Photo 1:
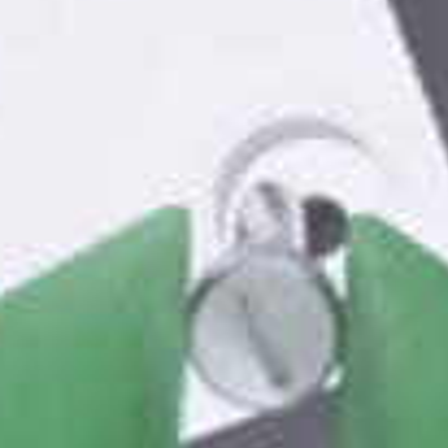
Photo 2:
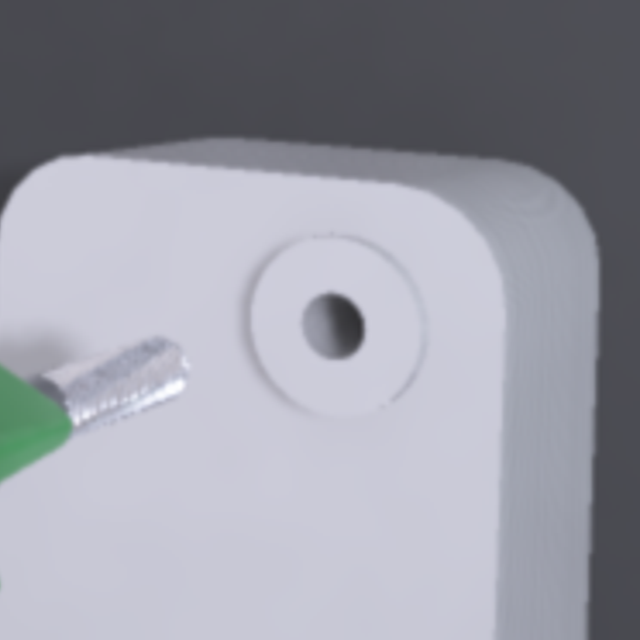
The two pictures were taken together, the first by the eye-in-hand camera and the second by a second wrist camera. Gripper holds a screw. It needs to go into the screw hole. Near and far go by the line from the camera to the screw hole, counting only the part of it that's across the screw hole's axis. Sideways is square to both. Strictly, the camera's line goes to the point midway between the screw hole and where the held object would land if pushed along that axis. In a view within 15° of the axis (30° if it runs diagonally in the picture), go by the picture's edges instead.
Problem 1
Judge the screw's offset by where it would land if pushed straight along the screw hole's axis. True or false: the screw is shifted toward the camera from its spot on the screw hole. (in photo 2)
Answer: False
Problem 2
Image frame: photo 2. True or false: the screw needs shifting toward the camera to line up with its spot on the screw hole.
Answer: True
